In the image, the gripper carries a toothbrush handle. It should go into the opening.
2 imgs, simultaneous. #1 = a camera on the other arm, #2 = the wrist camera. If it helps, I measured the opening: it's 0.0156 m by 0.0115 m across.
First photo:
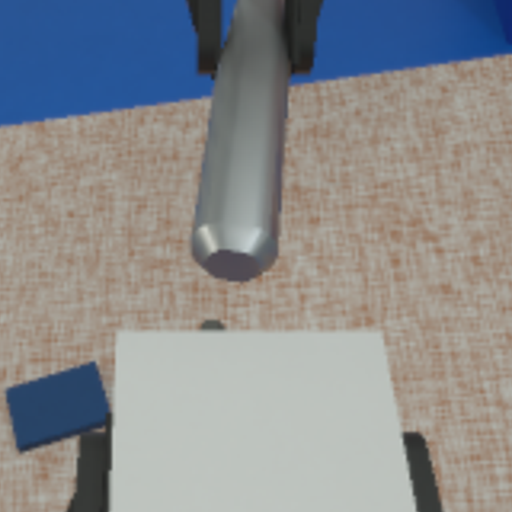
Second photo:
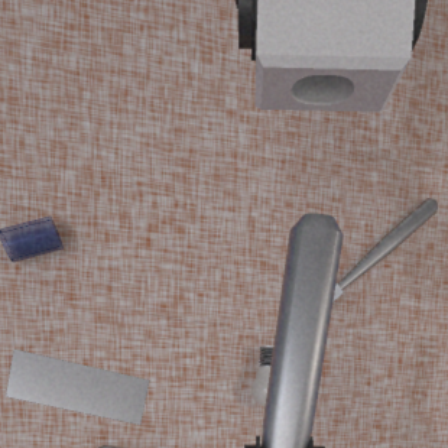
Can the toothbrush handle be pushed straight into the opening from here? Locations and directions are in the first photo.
Not yet. Tilt the toothbrush handle's tail end 6.6° left, pivoting on its leading end. Turn it 5.6° clockwise, as seen from its tail end. Shift the toothbrush handle 1.5 mm right and 4.1 mm towards the camera. Then slide it straight in.

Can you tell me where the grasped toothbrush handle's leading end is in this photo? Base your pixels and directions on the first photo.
(232, 266)

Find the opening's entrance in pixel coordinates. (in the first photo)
(249, 373)

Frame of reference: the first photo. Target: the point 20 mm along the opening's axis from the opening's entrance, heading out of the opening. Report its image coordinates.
(242, 278)

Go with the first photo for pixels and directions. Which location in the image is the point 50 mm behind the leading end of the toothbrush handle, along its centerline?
(250, 96)

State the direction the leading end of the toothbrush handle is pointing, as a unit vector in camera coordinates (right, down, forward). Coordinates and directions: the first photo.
[-0.12, 0.78, -0.61]

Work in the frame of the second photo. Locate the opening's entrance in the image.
(322, 90)

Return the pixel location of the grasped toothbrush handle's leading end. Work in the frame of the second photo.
(318, 218)

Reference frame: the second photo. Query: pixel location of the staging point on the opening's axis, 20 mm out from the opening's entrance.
(318, 178)

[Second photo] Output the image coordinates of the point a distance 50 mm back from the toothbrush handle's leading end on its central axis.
(290, 404)

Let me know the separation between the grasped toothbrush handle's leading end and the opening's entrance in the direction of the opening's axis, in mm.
28.0 mm

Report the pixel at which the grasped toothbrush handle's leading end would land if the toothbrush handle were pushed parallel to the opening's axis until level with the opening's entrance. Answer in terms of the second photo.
(323, 101)

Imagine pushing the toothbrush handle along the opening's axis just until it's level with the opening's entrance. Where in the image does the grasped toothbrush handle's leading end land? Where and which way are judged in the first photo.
(240, 393)
